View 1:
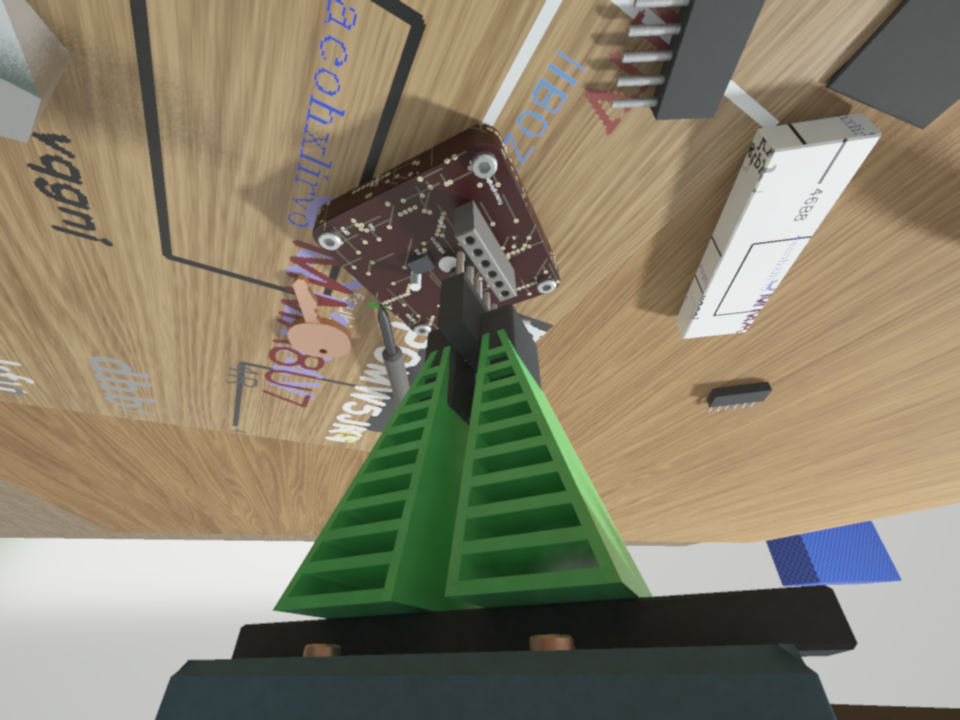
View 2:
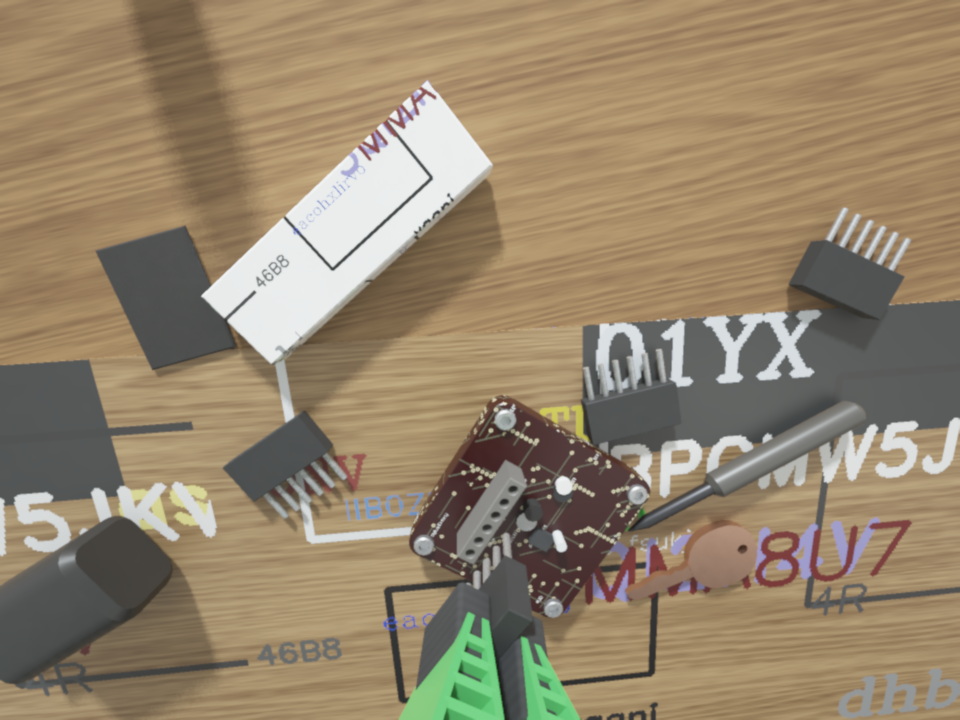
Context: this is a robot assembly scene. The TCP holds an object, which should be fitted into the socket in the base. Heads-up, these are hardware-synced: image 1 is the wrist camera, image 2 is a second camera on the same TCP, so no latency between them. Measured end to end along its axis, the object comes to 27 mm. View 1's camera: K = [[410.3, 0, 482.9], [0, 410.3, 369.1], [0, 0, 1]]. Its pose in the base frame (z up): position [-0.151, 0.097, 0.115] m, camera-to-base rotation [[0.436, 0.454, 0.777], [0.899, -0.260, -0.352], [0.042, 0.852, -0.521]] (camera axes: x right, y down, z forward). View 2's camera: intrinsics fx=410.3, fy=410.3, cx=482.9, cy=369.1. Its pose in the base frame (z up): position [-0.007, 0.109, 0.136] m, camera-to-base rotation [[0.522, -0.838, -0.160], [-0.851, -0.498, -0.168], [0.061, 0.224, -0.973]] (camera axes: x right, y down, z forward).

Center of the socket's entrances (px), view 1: (488,269)
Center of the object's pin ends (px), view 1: (482,288)
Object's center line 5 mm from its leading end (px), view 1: (482,300)
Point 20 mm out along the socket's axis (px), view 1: (492,320)
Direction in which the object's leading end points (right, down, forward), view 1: [0.00, -0.80, 0.60]
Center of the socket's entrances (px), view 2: (491,522)
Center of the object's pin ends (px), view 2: (482,567)
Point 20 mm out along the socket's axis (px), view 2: (497,567)
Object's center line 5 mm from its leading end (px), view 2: (481,581)
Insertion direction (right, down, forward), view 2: [-0.06, -0.22, 0.97]
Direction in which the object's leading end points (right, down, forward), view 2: [0.00, -0.31, 0.95]
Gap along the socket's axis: 1.32 cm
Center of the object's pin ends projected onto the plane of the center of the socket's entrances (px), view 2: (479,538)
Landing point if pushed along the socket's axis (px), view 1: (480,255)
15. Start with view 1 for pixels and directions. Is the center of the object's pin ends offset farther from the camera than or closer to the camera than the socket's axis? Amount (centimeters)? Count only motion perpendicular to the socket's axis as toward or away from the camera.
Closer, 0.61 cm
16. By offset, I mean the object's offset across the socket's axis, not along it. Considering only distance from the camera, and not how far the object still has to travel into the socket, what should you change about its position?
Move it farther from the camera
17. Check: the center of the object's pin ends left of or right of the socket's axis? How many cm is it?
Left, 0.22 cm
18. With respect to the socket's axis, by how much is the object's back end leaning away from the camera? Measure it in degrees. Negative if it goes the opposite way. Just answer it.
-6
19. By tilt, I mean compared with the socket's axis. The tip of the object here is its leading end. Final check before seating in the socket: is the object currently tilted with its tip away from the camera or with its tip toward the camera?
It is tilted with its tip 6° away from the camera.
